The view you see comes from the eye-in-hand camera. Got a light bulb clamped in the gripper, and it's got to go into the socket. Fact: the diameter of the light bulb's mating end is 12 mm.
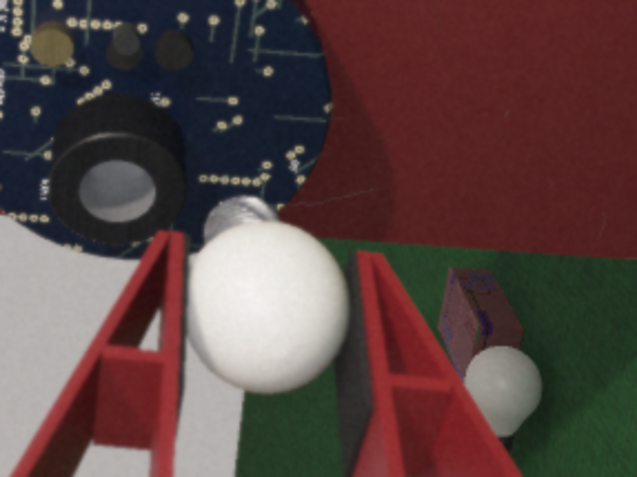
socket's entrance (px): (117, 191)
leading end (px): (241, 230)
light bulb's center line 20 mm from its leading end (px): (259, 287)
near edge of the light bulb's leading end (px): (240, 195)
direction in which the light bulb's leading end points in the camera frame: [-0.06, -0.23, 0.97]
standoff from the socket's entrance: 26.2 mm
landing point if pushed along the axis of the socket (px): (231, 133)
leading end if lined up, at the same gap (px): (113, 293)
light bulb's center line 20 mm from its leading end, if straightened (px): (251, 322)

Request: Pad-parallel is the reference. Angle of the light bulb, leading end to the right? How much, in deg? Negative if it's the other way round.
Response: -4

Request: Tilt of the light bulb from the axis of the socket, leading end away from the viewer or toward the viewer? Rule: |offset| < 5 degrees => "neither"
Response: away

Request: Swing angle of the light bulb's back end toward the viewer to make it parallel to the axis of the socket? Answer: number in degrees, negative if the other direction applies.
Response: -16

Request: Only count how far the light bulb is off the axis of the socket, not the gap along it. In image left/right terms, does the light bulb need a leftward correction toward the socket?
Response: Yes

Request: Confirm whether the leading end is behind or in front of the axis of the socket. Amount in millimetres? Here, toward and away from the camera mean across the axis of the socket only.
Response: 11.7 mm in front
